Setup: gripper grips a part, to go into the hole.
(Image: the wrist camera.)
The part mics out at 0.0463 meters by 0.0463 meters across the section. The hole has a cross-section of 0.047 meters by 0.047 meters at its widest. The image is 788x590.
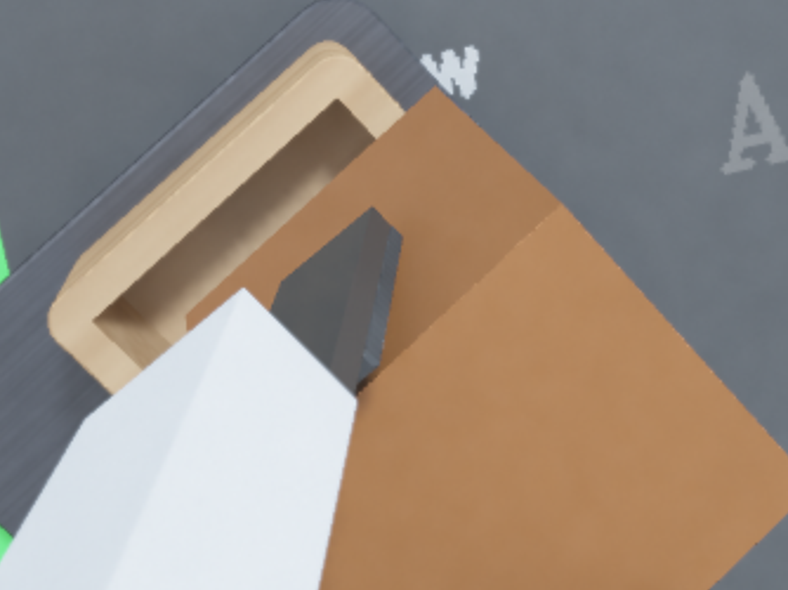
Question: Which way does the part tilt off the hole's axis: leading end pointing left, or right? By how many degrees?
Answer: 4° left
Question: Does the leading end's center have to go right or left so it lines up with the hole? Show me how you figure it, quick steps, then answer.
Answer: Leading end at (419, 308), hole at (327, 321)
Gap along the axis ≈ 5.5 mm
Pushed straight in, it lands at (414, 297)
Its miss has a component of 90.6 px right
Scale that way ≈ 6.86 px/mm
Offset = 90.6 / 6.86 = 13.2 mm
=> left
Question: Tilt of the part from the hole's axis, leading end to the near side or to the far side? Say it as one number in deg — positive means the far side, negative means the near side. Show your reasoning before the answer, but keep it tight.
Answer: If it were straight, the part would be seen about 18° from end-on
It's seen about 25° from end-on
Its back end leans 25 - 18 = 7° to the far side, so its leading end points to the near side
=> -7
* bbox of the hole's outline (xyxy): [91, 96, 547, 538]
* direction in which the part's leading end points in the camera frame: [-0.27, -0.21, 0.94]
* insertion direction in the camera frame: [-0.18, -0.11, 0.98]
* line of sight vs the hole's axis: 17°
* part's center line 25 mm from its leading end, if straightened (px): (443, 364)
